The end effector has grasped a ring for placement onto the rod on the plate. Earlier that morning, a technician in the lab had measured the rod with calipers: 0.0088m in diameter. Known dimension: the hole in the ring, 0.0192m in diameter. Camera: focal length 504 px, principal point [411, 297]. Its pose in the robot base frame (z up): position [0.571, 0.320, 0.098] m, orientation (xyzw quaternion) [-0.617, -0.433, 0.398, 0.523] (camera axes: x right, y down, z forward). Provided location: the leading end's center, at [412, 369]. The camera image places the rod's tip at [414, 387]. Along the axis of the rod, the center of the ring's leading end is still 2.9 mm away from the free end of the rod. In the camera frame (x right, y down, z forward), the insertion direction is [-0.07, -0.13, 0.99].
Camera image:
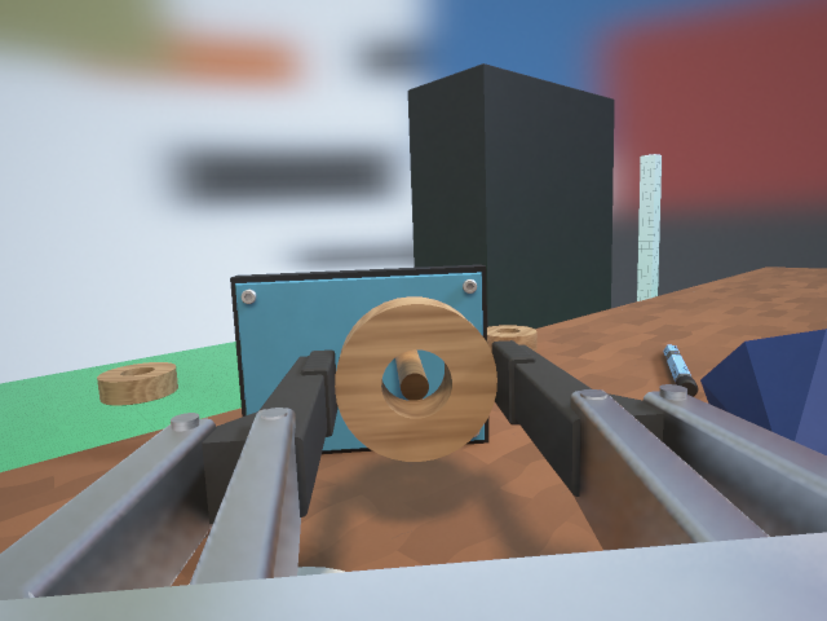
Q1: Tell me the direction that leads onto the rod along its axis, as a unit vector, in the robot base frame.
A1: [-0.97, 0.24, 0.00]

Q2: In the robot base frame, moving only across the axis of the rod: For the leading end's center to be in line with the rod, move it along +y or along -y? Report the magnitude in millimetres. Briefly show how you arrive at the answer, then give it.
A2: Move right ≈ -0.8 mm, along [0.23, 0.95, 0.22]
Move farther from the camera ≈ 6.4 mm, along [0.05, 0.21, -0.98]
y: -0.8 × 0.95 + 6.4 × 0.21 = 0.6 mm
So: +y, 0.6 mm

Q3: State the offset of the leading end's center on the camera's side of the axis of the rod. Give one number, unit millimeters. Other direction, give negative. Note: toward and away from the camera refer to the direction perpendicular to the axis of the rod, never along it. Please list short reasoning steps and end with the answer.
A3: Leading end at [412, 369], rod at [414, 387]
Gap along the axis ≈ 2.9 mm
Pushed straight on, it lands at [412, 367]
Its miss has a component of 20.2 px closer to the camera
Scale that way ≈ 3.17 px/mm
Offset = 20.2 / 3.17 = 6.4 mm
So: +6.4

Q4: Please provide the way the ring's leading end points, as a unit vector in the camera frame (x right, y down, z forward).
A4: [-0.07, -0.13, 0.99]

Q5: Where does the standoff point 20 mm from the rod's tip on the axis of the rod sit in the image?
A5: [420, 410]

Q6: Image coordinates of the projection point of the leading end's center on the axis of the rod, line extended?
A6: [415, 390]
